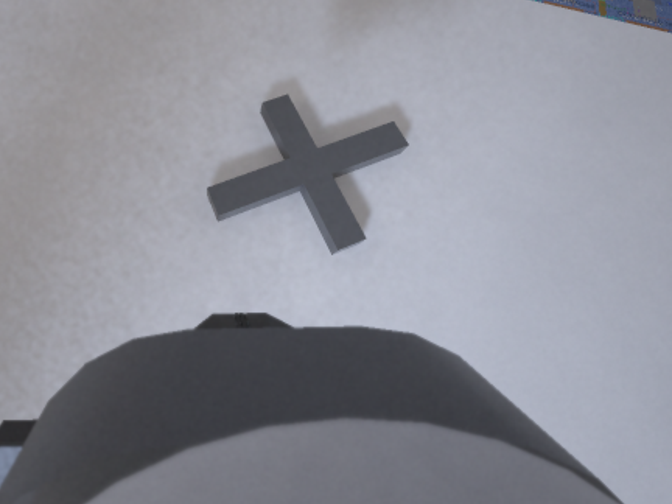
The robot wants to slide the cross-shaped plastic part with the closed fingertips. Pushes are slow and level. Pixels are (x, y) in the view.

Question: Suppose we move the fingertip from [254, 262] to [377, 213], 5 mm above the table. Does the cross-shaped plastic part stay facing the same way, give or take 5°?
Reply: No.

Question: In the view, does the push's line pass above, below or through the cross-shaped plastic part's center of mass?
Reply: Below it

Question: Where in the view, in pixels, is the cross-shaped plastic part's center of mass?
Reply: [308, 169]

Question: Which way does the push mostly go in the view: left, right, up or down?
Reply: right
